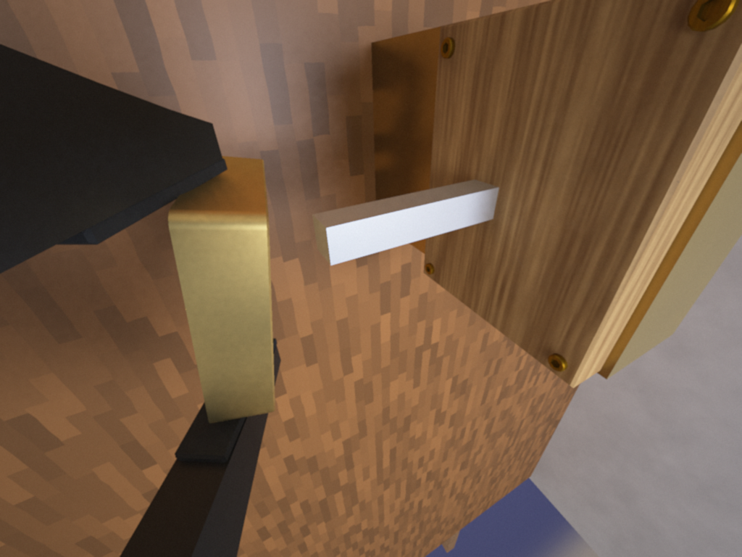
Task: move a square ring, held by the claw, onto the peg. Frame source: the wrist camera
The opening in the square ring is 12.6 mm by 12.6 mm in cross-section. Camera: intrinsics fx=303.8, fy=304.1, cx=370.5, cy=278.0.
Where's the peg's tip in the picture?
(321, 239)

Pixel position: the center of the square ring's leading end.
(268, 274)

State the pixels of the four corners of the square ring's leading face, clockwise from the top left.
(263, 157), (268, 216), (275, 416), (268, 299)

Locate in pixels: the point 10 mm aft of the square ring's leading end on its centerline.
(219, 276)

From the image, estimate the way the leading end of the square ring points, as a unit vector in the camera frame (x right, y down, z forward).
[0.94, -0.04, 0.33]

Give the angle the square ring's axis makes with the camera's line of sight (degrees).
89°

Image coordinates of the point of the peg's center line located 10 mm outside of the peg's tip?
(279, 250)

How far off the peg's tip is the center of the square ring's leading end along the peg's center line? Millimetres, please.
14 mm

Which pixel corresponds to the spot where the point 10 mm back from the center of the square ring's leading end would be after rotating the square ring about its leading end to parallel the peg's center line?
(220, 287)

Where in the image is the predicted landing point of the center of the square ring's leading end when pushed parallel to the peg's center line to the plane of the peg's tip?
(326, 258)

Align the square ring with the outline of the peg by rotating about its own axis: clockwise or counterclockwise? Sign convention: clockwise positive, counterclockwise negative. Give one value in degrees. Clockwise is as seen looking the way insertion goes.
0

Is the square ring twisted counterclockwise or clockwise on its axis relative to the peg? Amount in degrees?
0°

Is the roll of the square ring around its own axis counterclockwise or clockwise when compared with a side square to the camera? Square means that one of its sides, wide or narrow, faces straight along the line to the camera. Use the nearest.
clockwise

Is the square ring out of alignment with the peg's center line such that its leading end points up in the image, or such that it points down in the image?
down

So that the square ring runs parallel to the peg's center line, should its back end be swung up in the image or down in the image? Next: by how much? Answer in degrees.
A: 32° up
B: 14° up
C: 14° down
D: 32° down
C

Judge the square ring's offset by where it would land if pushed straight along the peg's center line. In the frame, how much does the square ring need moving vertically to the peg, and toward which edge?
5 mm, toward the top edge

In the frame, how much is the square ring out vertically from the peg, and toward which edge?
5 mm, toward the bottom edge

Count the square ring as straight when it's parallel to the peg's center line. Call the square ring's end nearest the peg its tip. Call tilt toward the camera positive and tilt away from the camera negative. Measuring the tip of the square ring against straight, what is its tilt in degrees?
+4°

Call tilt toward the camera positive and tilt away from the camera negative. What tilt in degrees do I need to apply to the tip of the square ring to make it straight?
-4°
